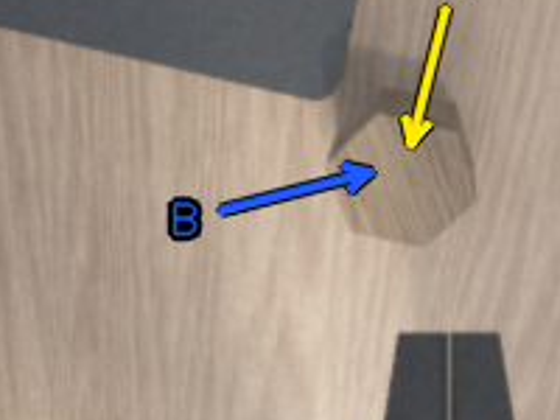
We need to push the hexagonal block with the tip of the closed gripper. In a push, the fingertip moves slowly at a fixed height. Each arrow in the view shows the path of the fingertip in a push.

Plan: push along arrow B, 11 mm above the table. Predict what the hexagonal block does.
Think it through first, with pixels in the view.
The push goes from (222, 210) to (369, 172).
In the view, it goes mostly right.
The center of mass is at (403, 166).
The push's line passes through the center of mass.
Pushing right, through the center of mass, slides it with almost no turn.
Answer: It slides along with almost no turn.
